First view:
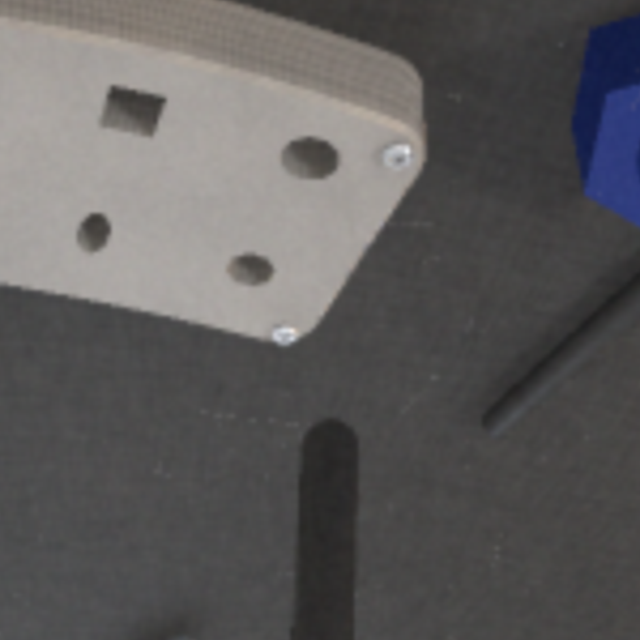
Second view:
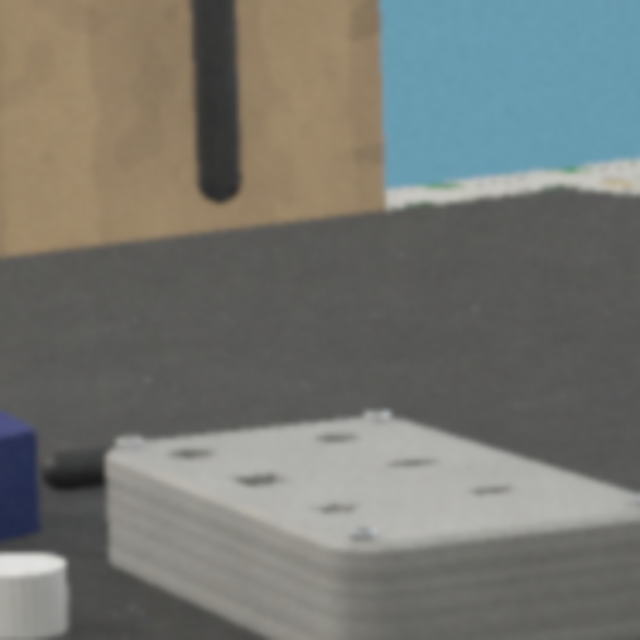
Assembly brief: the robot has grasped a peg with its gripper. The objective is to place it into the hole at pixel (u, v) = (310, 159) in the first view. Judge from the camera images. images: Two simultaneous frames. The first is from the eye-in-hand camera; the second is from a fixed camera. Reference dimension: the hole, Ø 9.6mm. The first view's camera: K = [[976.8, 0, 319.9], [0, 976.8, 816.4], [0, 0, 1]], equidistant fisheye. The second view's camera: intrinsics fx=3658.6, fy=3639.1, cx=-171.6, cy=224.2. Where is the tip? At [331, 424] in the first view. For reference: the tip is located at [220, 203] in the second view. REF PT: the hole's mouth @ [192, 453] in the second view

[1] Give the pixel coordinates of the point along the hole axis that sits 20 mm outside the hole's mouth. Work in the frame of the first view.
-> [304, 239]

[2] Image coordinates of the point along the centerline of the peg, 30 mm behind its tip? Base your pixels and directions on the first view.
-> [323, 604]

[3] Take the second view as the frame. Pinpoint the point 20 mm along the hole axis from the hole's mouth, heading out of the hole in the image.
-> [188, 346]

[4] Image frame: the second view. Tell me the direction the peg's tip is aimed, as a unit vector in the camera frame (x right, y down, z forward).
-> [0.05, 0.99, 0.12]

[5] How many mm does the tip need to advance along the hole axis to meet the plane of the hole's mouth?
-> 44.7 mm

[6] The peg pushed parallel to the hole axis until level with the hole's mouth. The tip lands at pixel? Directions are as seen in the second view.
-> [228, 439]

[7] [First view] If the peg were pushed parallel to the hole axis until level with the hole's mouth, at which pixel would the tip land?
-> [339, 223]

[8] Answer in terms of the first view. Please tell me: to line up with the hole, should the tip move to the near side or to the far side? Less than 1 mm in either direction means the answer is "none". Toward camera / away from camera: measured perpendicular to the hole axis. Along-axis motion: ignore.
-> near side

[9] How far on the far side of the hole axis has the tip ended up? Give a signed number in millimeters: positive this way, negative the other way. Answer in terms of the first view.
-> 14.6

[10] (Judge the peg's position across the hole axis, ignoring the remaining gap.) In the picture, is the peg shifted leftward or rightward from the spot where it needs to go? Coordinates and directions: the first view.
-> It's shifted rightward.

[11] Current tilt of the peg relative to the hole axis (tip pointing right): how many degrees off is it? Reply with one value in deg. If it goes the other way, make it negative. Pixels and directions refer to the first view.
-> 0

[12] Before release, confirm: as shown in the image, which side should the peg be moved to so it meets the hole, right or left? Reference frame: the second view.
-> Left

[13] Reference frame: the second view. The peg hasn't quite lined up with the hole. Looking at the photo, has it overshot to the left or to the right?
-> It has overshot to the right.
